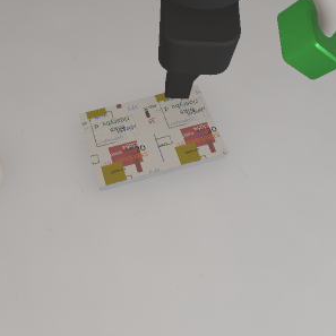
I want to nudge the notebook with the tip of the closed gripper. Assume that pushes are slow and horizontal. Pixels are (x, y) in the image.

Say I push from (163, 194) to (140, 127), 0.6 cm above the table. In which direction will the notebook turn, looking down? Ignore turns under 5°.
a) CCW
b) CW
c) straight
b
